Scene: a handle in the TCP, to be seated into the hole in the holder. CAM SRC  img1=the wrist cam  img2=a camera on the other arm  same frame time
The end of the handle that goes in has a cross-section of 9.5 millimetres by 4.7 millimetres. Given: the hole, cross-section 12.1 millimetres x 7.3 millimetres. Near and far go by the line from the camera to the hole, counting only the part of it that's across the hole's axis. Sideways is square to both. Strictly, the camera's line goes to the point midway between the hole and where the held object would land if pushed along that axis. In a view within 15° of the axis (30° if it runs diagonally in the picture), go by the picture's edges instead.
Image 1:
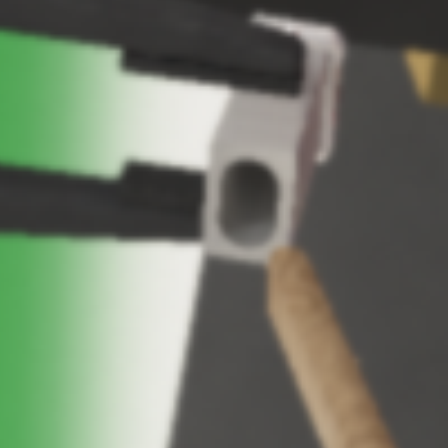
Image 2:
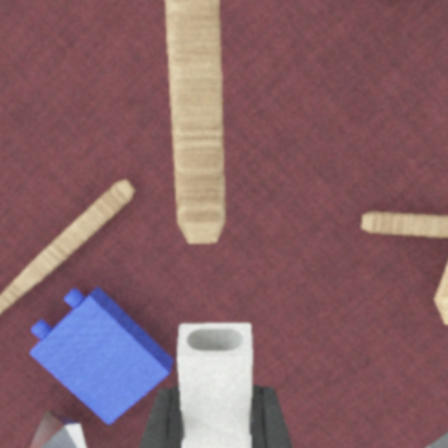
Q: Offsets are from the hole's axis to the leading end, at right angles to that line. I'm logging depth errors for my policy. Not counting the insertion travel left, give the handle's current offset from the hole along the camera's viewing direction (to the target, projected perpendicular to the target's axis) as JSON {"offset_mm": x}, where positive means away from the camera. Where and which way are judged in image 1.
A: {"offset_mm": -3.4}

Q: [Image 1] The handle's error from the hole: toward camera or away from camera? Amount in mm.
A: Toward camera, 3.4 mm.

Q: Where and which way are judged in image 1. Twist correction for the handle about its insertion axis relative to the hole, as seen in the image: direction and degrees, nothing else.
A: clockwise 5°

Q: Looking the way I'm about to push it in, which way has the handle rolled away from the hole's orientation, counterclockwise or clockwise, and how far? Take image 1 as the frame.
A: Counterclockwise, 5°.

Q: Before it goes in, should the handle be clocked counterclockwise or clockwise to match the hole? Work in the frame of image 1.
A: clockwise

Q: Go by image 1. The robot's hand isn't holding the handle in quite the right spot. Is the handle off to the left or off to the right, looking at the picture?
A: It's off to the right.

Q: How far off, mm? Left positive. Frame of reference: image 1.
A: -5.9 mm

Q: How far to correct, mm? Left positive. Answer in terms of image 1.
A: 5.9 mm

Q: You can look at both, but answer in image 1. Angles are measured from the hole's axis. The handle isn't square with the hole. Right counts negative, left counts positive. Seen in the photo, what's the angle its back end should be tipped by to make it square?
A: 18°

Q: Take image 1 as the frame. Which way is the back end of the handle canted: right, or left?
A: It's canted right.

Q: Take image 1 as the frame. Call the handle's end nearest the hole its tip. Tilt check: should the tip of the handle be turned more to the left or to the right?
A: right
